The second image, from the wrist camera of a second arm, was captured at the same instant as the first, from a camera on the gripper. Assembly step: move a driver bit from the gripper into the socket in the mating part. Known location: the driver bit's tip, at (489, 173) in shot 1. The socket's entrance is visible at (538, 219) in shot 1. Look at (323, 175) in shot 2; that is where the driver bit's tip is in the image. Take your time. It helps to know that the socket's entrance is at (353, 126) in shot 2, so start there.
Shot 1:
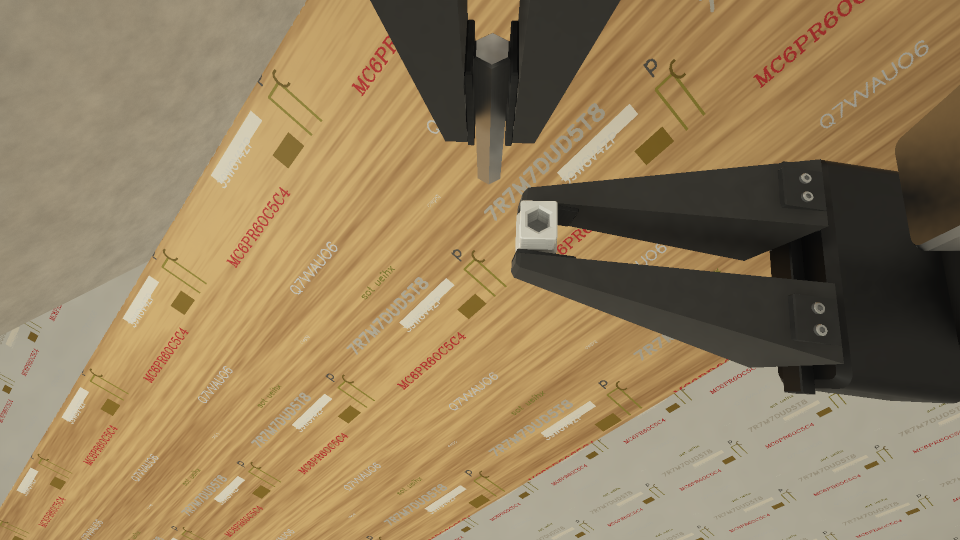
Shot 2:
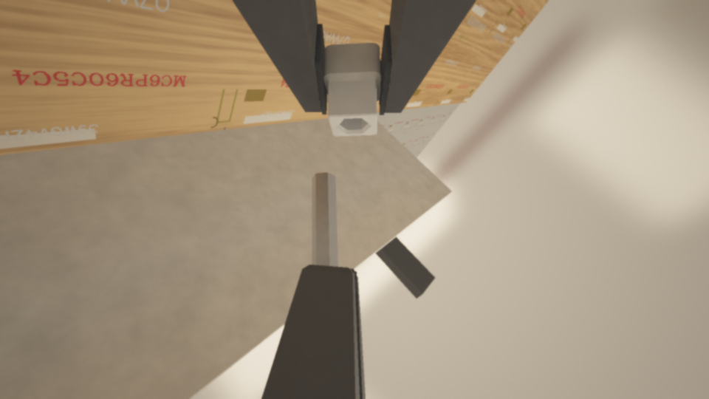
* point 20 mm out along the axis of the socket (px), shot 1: (542, 195)
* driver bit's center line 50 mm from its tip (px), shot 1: (491, 78)
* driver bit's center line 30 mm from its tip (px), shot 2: (324, 251)
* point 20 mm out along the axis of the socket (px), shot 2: (354, 182)
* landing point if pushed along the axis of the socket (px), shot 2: (324, 150)
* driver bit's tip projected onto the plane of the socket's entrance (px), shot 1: (490, 187)

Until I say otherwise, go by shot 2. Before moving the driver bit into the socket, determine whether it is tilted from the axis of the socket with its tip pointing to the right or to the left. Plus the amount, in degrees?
left, 2.0°

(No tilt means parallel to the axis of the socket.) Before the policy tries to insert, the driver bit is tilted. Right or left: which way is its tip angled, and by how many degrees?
Left, 2.0 degrees

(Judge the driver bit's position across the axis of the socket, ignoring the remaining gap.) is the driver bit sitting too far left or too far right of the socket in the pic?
too far left

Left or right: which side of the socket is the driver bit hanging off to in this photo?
left

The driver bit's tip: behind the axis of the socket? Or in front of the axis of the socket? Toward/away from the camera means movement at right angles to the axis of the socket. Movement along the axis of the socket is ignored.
behind

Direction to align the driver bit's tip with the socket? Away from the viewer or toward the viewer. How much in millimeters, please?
toward, 20.8 mm

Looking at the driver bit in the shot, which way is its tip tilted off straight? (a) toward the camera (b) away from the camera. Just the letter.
b

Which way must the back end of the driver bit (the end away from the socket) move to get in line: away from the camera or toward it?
Away from the camera
